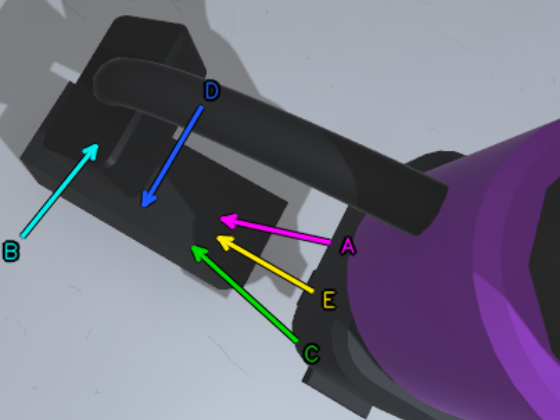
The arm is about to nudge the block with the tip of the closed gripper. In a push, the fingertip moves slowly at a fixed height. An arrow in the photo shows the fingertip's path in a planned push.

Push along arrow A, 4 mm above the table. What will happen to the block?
It slides along with almost no turn.
